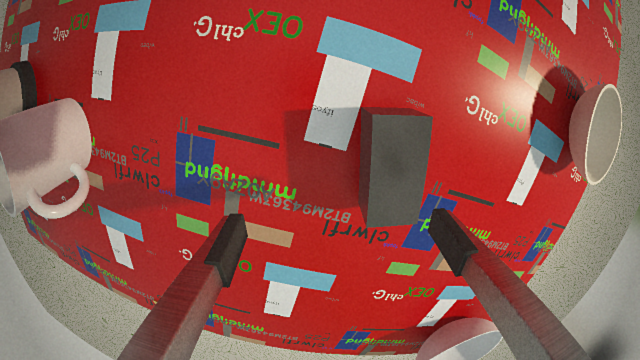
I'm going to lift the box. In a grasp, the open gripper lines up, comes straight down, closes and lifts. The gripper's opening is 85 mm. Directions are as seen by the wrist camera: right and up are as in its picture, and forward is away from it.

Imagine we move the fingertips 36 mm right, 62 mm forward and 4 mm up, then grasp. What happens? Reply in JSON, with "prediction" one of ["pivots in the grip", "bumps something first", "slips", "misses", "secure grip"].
{"prediction": "secure grip"}

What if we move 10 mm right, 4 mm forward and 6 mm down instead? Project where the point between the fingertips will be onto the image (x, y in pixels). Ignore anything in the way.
(361, 236)

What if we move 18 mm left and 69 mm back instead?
(267, 301)

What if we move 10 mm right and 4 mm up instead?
(363, 216)

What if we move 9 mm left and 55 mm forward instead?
(321, 210)

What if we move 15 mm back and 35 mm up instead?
(344, 139)

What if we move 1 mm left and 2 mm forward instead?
(338, 224)

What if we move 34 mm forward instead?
(336, 214)

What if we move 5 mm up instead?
(340, 213)
